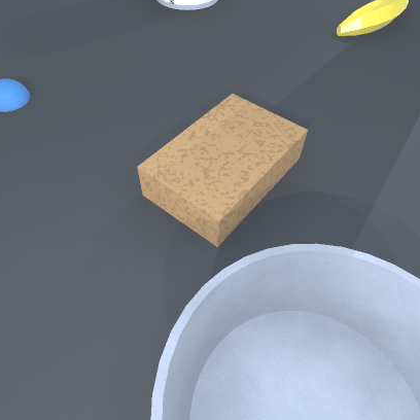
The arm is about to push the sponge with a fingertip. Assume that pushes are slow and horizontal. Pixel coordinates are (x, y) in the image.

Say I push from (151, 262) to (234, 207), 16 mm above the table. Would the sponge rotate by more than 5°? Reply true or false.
true

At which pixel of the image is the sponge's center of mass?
(225, 162)
